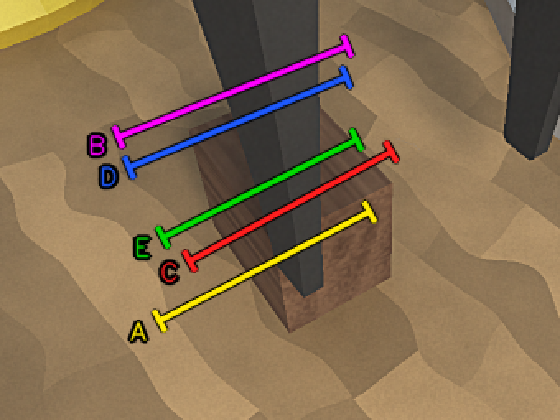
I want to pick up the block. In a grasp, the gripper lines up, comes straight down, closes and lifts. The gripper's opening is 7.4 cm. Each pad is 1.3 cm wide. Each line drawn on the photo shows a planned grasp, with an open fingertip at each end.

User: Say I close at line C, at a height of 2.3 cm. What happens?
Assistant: It's held firmly, and lifts cleanly.
